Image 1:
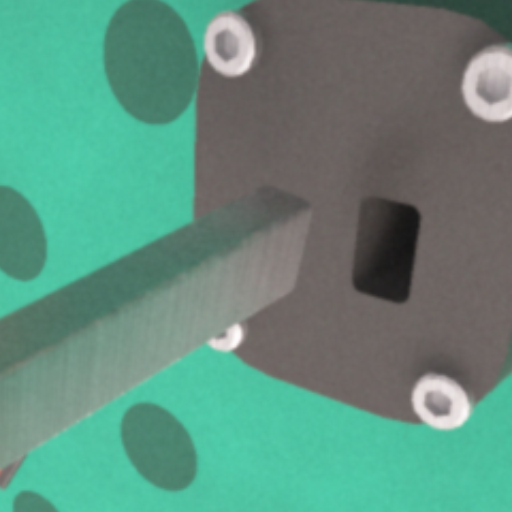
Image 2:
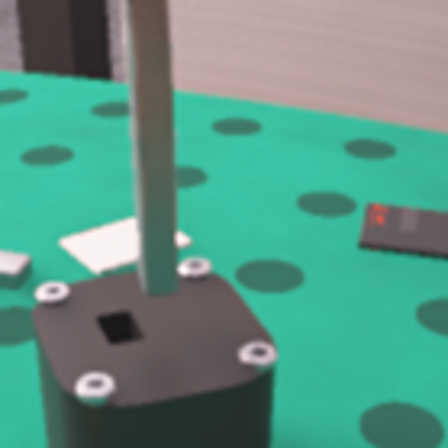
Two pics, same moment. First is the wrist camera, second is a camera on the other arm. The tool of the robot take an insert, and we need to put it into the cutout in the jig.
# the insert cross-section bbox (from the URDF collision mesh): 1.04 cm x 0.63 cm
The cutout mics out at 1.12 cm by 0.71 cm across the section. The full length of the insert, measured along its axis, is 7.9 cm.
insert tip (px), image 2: (158, 283)
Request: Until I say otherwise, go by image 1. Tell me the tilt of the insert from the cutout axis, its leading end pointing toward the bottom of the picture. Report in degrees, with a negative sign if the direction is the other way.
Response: 0
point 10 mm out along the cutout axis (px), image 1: (335, 282)
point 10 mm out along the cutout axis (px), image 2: (117, 281)
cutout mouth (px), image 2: (119, 327)
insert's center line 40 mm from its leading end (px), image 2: (149, 72)
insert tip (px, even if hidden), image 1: (281, 236)
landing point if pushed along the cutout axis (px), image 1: (331, 208)
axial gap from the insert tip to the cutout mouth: 9.8 mm
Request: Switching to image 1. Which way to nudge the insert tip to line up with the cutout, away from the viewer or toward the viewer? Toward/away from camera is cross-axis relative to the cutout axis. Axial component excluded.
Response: toward
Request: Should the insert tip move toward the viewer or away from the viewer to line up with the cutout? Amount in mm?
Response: toward, 3.2 mm
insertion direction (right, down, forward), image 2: [0.09, 0.80, 0.59]
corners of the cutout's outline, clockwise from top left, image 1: (361, 193), (422, 207), (408, 306), (350, 290)
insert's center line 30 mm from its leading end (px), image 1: (89, 344)
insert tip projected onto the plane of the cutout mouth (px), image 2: (159, 329)
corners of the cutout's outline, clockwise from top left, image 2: (93, 316), (129, 309), (146, 339), (109, 346)
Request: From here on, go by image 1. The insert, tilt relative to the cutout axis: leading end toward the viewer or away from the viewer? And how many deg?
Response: 0°
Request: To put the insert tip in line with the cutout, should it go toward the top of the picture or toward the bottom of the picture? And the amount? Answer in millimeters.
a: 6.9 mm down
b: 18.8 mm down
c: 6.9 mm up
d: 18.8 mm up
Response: a
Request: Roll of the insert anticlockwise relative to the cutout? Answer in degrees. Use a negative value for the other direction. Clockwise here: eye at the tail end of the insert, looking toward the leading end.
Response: -9
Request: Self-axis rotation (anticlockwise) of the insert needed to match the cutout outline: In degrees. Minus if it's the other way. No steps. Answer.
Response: +9
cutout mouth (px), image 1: (384, 250)
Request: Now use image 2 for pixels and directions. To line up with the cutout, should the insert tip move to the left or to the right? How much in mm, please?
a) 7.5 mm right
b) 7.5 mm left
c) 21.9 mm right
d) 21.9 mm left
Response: b
